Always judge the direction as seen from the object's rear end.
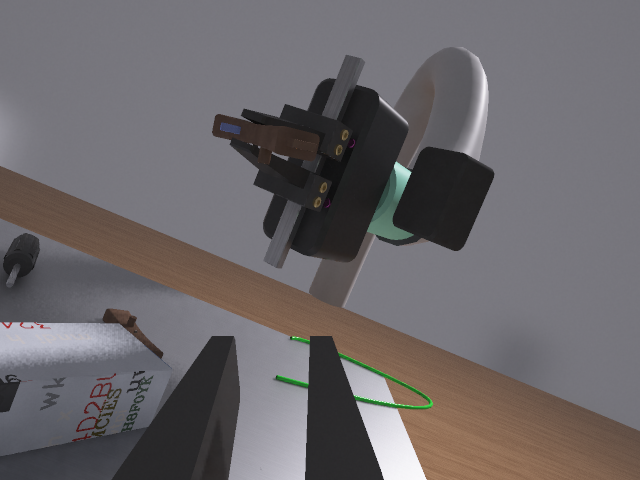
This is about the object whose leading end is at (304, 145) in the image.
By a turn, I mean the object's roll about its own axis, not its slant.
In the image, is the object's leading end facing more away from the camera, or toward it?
Toward
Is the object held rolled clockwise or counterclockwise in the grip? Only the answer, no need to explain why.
Clockwise
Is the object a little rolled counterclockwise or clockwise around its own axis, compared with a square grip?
Clockwise
